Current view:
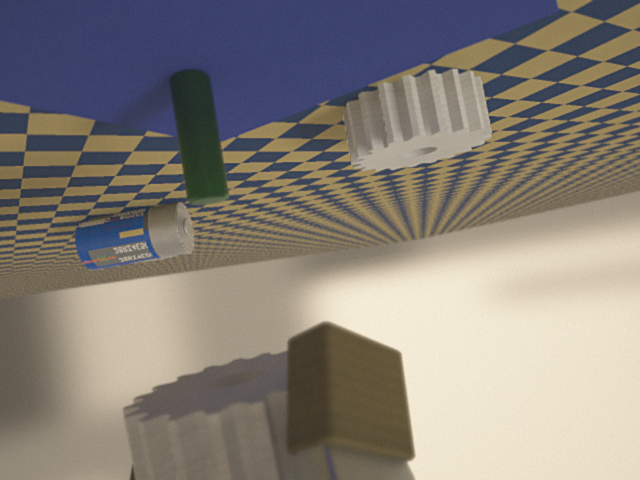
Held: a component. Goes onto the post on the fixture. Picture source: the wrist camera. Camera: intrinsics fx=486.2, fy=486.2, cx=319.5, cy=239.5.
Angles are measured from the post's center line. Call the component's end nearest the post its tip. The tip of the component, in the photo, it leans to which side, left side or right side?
left
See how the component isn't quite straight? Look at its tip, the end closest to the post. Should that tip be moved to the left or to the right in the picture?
Right
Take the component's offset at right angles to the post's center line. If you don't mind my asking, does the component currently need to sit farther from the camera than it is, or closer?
closer
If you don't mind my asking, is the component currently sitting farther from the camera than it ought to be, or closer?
farther
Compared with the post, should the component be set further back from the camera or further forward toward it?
Further forward
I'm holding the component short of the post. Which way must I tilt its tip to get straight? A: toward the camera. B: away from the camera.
B
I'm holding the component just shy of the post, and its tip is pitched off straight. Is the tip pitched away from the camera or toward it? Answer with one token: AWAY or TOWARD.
TOWARD
